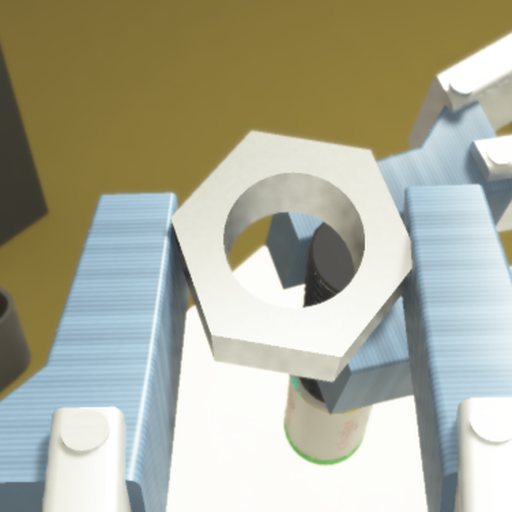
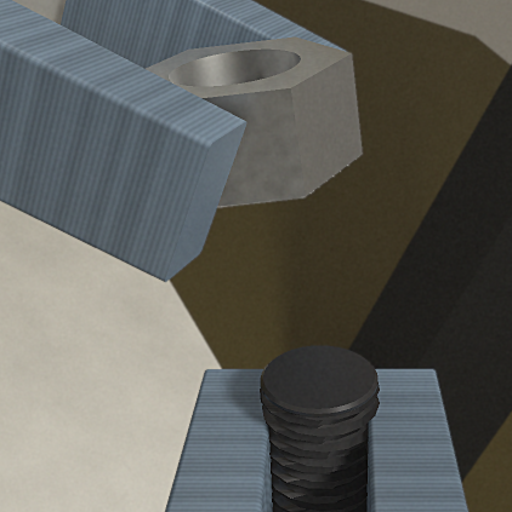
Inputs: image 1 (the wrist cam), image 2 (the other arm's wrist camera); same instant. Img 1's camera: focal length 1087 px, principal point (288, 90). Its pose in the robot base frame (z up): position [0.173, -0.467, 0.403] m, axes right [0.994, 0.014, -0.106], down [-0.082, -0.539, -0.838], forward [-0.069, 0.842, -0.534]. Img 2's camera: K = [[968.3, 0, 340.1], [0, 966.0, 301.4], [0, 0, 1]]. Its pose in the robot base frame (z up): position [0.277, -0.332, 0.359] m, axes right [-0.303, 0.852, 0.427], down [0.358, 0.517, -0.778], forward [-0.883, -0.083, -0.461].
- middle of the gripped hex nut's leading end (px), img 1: (290, 273)
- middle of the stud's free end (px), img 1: (360, 251)
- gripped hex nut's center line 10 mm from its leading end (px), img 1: (293, 248)
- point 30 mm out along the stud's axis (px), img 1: (380, 153)
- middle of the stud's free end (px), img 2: (319, 375)
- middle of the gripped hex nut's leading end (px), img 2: (251, 168)
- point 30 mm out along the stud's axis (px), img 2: (316, 159)
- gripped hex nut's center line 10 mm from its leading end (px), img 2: (239, 94)
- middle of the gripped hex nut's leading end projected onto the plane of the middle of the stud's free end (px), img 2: (258, 314)
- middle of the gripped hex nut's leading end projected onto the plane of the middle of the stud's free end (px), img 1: (284, 336)
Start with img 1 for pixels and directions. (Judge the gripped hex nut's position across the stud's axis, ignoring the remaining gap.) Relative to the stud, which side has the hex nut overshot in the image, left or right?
Left
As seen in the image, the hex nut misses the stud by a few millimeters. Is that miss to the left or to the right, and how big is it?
To the left, 9.2 mm
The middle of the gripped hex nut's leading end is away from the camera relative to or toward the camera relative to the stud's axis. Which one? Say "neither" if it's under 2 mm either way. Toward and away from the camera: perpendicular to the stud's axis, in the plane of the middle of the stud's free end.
toward
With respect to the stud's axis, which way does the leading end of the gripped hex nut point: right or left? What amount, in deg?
left, 1°
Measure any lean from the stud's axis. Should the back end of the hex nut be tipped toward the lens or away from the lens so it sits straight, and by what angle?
Away from the lens, 7°
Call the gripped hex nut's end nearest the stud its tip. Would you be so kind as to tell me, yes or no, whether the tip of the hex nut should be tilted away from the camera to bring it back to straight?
No
